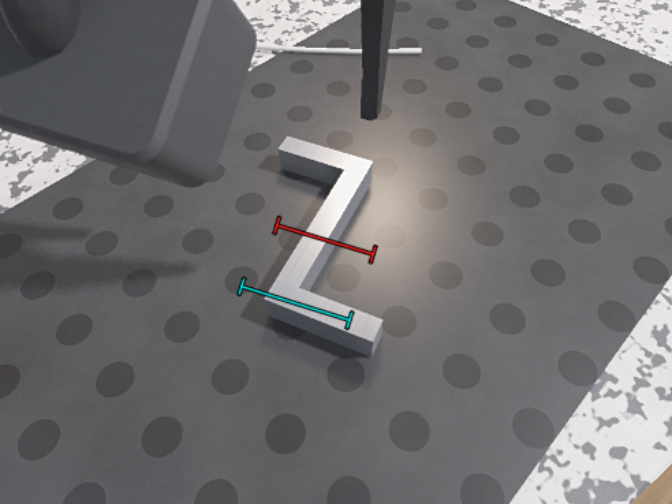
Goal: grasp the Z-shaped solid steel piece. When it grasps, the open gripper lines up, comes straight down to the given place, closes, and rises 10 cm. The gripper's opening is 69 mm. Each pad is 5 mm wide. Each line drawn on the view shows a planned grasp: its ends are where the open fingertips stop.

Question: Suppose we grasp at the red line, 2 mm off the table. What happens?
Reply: It's held firmly, and lifts cleanly.
